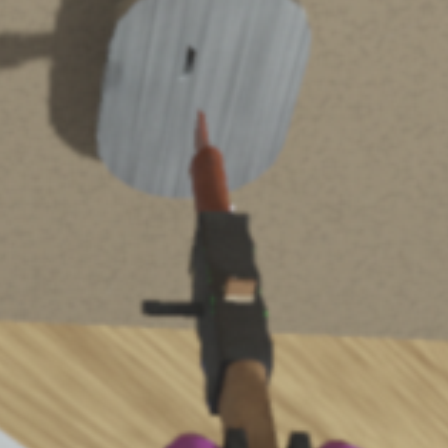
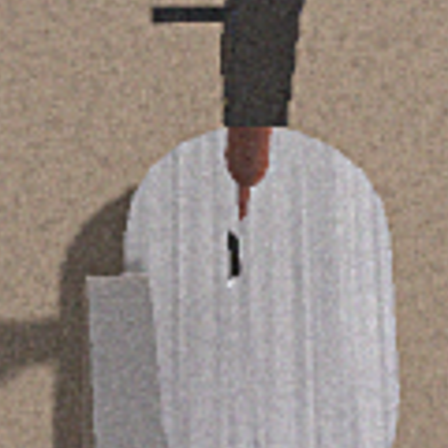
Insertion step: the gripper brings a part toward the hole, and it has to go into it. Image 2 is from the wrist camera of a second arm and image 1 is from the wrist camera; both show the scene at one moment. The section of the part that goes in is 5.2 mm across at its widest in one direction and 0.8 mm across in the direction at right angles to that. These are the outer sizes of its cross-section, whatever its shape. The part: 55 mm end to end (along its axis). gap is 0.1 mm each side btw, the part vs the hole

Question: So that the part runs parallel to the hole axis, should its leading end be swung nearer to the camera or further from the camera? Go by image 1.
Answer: Nearer
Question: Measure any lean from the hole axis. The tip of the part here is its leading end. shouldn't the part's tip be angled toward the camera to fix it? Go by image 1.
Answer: yes
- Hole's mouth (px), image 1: (189, 62)
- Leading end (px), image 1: (198, 121)
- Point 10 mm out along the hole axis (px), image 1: (198, 122)
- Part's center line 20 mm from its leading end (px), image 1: (220, 256)
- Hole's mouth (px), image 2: (234, 256)
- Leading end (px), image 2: (241, 201)
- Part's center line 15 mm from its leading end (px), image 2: (252, 102)
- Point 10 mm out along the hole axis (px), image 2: (241, 201)
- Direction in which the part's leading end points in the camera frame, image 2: [0.03, 0.53, 0.85]
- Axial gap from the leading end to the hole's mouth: 9.9 mm
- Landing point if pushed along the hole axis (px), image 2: (235, 255)
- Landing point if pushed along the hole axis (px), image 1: (190, 61)
